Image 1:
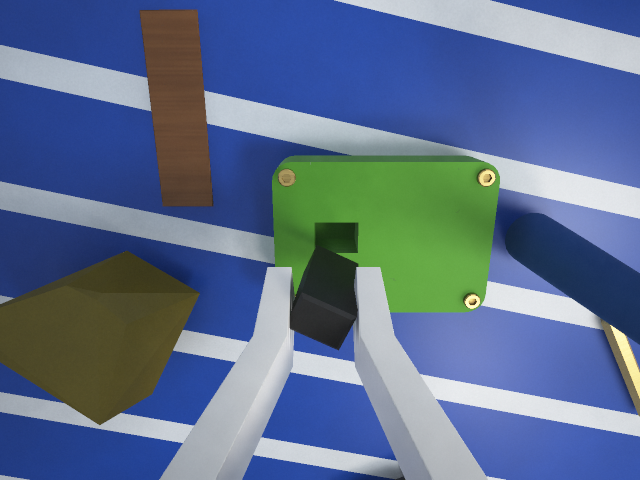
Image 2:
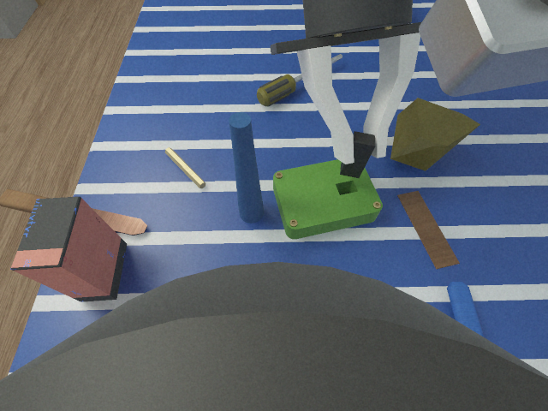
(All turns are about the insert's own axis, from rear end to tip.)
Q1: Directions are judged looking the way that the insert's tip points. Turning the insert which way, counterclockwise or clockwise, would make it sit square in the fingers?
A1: Counterclockwise
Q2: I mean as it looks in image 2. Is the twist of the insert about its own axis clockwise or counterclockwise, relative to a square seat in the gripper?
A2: Clockwise
